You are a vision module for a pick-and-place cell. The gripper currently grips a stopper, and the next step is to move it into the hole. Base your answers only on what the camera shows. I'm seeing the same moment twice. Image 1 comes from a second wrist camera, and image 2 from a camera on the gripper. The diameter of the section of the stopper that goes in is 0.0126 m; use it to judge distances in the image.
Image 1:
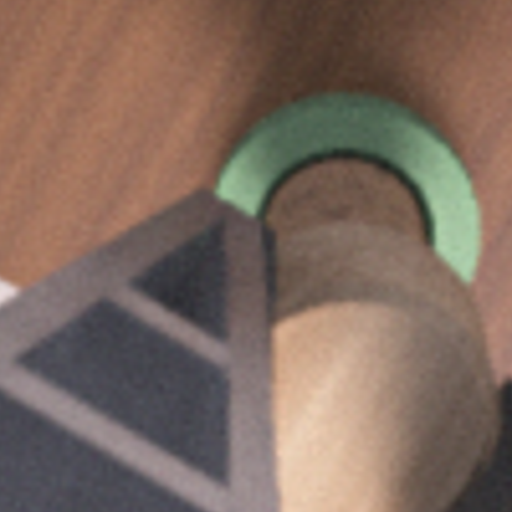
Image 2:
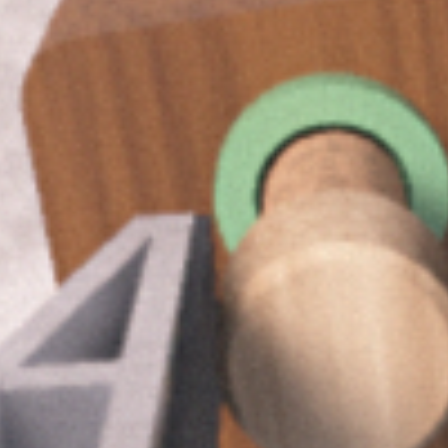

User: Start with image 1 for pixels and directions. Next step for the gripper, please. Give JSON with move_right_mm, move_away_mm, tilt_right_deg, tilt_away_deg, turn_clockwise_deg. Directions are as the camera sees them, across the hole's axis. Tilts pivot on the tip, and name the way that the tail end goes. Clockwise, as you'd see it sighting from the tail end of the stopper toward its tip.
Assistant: {"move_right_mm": 0.1, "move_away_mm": 0.1, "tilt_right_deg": 0, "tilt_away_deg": 0, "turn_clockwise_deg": 0}
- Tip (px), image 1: (342, 235)
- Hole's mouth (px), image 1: (344, 235)
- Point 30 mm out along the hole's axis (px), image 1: (355, 416)
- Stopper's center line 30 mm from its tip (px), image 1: (353, 417)
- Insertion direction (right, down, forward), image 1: [0.00, -0.24, 0.97]
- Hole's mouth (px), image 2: (333, 197)
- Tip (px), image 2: (334, 198)
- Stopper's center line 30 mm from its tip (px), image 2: (342, 361)
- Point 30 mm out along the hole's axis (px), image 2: (340, 361)
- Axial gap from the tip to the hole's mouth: 0.02 cm
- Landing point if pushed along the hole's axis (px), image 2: (334, 197)
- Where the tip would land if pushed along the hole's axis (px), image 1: (342, 234)
